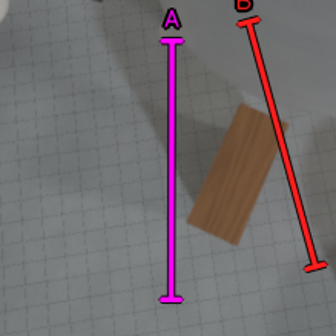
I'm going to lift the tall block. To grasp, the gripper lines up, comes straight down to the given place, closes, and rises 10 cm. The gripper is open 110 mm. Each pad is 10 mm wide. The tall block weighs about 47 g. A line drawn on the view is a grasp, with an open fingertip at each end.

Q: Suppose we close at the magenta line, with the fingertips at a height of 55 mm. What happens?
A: The fingers miss it, and close on air.
